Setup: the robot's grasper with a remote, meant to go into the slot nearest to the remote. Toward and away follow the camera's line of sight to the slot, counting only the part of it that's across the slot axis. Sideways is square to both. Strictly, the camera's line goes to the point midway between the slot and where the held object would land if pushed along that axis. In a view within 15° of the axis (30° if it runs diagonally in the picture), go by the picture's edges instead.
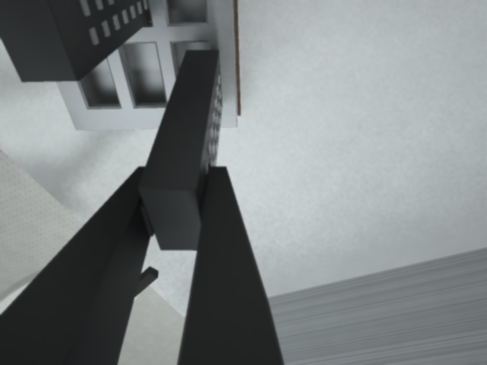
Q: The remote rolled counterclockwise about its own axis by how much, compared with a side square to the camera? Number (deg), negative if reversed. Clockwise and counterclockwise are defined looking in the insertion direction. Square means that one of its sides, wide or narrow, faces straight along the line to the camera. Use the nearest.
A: 16

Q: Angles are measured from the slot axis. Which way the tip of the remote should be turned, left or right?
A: It should be turned to the right.

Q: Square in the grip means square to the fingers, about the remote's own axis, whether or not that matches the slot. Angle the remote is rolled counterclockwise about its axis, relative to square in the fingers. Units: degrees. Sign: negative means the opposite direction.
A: 0

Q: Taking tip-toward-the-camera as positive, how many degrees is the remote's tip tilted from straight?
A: 7 degrees

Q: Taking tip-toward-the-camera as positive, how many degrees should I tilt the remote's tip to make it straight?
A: -7 degrees

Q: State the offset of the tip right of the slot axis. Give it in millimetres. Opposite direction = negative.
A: 7

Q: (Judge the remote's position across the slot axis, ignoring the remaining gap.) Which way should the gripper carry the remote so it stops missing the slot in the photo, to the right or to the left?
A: It should carry it to the left.
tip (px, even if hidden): (205, 79)
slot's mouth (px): (194, 76)
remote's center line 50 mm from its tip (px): (195, 127)
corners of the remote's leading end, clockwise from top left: (187, 50), (218, 50), (221, 105), (194, 105)
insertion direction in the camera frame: [0.00, -0.62, 0.78]
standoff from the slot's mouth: 4 mm
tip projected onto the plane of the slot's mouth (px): (206, 77)
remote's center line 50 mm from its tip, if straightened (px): (195, 116)
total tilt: 7°
